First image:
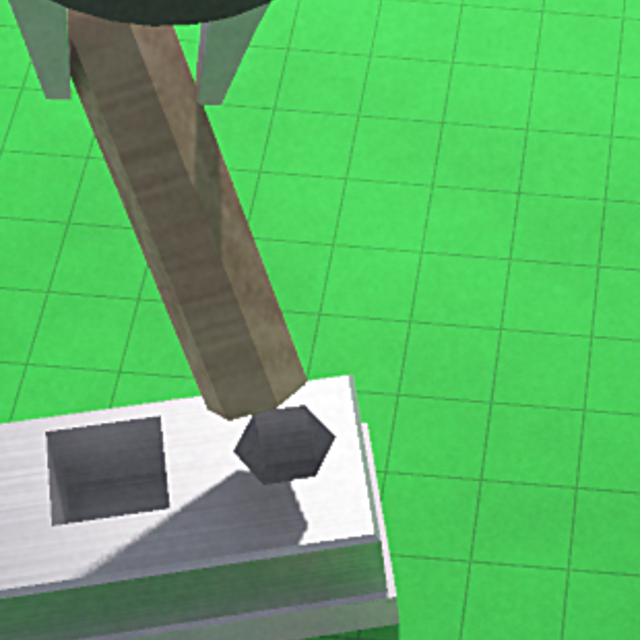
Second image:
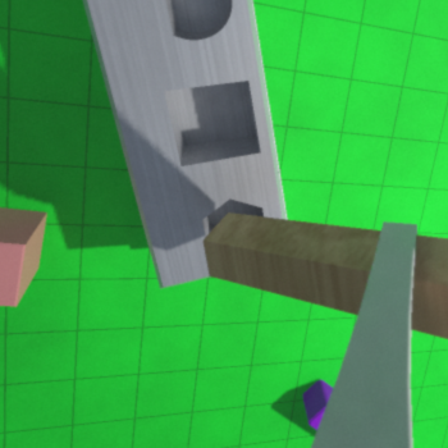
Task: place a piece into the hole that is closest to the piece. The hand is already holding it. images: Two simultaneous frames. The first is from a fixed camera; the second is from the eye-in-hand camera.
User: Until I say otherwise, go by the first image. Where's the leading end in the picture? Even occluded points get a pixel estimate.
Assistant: x=258, y=398
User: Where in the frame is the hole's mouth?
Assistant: x=284, y=444
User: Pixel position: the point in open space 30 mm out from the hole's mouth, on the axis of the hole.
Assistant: x=269, y=369
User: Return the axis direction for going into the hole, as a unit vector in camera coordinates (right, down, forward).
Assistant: [-0.04, 0.50, 0.87]
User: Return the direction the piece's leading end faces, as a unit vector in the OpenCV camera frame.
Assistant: [0.26, 0.84, 0.47]
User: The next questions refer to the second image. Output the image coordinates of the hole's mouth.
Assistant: x=235, y=228
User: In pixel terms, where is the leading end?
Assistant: x=233, y=247
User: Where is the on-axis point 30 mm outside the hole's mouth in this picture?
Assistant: x=239, y=268
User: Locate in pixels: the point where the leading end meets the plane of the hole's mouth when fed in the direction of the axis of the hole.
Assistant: x=231, y=220
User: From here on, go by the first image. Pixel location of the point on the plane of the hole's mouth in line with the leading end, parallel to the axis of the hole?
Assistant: x=269, y=449
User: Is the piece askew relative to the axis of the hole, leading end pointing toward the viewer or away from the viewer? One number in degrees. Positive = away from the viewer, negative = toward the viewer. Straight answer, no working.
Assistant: -34
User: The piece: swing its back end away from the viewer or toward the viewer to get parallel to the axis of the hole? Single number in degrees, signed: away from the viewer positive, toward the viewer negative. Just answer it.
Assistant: -34
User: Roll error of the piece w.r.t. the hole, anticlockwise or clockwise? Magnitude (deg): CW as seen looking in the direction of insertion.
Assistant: 4° clockwise
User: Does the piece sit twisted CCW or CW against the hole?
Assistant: It sits twisted 4° CW.
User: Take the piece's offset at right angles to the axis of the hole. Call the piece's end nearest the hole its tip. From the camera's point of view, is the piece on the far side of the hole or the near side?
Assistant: The near side
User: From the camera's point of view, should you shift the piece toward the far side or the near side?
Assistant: The far side
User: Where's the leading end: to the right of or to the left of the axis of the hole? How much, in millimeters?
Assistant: 3.9 mm left
